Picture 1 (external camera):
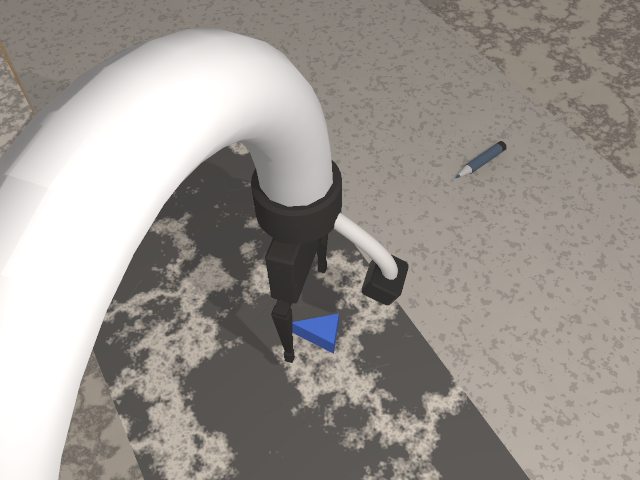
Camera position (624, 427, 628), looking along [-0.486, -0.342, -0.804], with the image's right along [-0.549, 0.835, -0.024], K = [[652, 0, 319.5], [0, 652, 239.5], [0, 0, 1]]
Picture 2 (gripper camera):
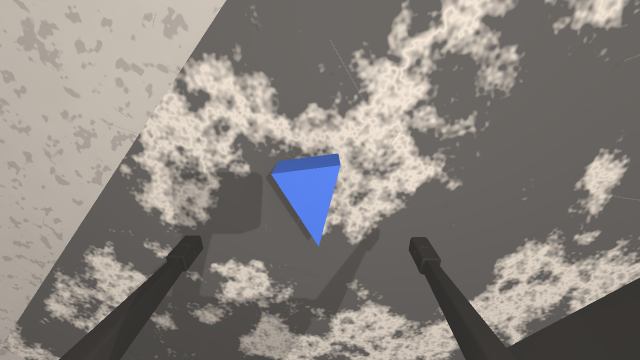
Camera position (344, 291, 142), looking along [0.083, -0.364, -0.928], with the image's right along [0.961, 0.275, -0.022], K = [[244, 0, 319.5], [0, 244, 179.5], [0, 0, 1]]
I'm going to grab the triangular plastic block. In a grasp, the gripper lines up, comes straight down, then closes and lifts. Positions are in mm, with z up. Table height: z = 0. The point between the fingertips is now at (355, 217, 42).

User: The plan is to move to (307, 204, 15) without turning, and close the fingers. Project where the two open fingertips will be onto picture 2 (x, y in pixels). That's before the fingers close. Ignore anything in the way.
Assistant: (140, 213) and (310, 214)

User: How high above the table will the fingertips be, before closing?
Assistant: 15 mm

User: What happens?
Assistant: A finger hits the triangular plastic block on the way in.

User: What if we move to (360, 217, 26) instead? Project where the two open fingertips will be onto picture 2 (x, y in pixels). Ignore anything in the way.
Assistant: (224, 227) and (408, 229)

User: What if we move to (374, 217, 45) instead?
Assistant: (238, 255) and (448, 257)

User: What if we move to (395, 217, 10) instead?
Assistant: (289, 226) and (452, 227)

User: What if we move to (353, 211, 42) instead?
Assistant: (196, 251) and (399, 253)

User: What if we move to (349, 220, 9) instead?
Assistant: (218, 203) and (385, 204)
